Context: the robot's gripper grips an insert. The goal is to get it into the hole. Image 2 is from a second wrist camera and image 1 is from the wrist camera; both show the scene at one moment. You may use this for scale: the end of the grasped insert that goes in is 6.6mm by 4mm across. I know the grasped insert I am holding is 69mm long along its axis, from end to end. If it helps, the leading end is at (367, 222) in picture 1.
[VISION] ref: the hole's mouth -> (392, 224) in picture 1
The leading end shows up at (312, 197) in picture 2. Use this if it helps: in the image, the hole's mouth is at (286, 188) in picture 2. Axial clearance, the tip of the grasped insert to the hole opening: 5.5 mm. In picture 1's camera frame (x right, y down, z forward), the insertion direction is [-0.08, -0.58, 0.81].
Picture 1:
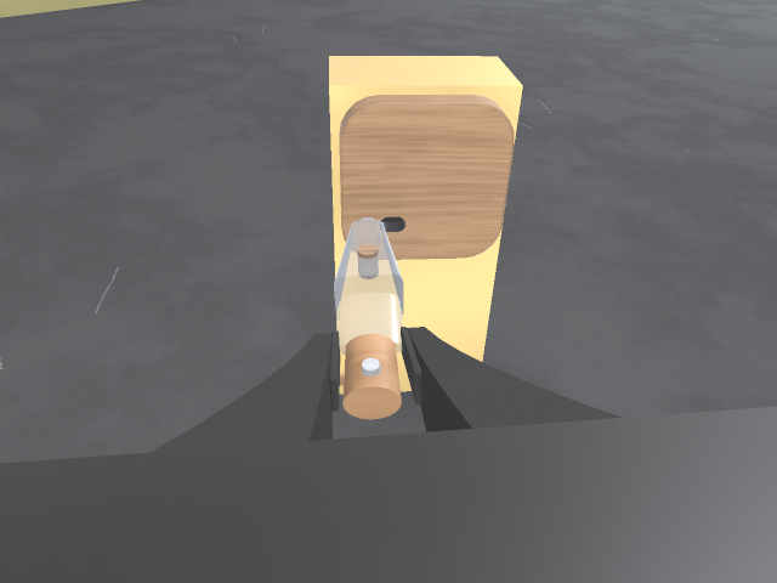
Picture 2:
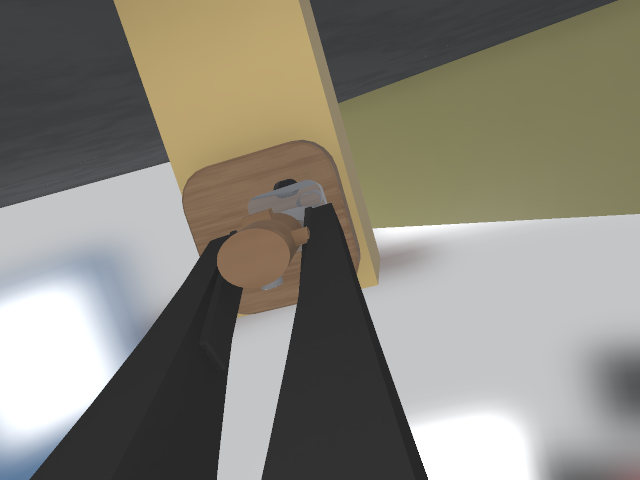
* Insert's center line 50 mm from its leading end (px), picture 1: (370, 338)
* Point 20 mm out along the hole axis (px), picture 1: (398, 261)
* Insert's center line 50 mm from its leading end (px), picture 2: (277, 233)
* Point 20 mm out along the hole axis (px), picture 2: (270, 199)
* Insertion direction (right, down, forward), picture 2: [0.14, -0.24, 0.96]
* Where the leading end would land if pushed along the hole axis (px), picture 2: (315, 194)
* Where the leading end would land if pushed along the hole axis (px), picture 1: (366, 213)
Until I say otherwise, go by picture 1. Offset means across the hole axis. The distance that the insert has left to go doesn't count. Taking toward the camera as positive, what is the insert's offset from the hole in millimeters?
4.9 mm
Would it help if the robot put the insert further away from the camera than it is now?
Yes
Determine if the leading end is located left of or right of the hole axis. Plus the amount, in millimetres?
Left, 7.1 mm
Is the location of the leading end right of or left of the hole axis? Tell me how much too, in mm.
Left, 7.1 mm
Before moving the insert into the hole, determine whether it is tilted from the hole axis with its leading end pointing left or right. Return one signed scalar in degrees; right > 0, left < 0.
2
